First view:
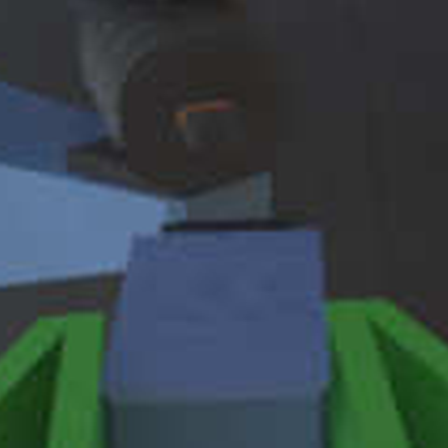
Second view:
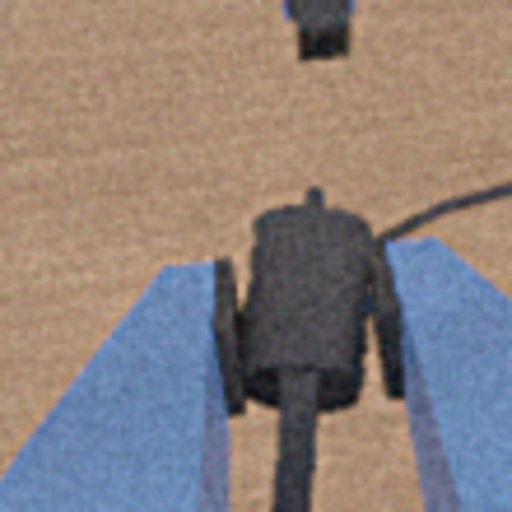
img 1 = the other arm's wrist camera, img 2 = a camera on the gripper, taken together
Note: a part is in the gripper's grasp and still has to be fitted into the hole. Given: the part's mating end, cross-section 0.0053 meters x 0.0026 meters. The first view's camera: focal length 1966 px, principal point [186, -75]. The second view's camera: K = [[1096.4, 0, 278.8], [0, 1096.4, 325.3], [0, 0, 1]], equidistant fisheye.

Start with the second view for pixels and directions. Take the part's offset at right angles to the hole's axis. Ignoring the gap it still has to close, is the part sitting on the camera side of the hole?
Yes
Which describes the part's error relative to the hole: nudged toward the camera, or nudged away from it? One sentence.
It's nudged toward the camera.
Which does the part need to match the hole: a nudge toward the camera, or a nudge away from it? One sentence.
It needs a nudge away from the camera.
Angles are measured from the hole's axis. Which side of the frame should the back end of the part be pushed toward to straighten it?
Right
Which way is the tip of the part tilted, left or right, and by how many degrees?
Right, 8 degrees
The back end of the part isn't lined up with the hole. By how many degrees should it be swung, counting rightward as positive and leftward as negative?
+8°
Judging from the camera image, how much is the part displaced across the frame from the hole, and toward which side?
4 mm toward the left
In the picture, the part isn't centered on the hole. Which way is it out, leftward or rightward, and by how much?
Leftward, 4 mm
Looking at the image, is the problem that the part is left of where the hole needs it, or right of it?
It's left of it.
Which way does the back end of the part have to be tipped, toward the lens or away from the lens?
Away from the lens
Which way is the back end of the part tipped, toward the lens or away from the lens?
Toward the lens
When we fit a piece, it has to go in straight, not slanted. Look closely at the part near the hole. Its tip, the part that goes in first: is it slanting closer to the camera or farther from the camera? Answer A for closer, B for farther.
B
